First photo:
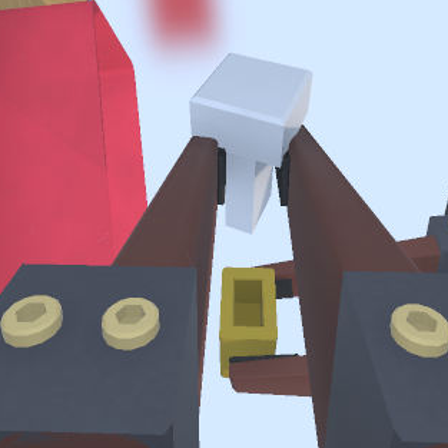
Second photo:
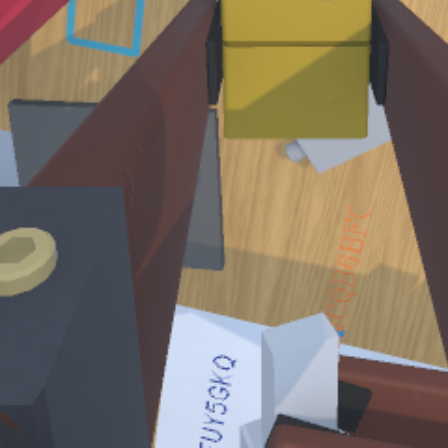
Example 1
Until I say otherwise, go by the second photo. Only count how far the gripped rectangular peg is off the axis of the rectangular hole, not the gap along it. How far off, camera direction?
1 mm too far from the camera.
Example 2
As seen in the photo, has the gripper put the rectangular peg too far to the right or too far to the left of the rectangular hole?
It has put it too far to the right.
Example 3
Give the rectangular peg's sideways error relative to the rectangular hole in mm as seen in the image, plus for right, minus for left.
+1 mm
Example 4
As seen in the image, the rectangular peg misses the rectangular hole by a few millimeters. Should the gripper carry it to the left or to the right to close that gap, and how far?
To the left, 1 mm
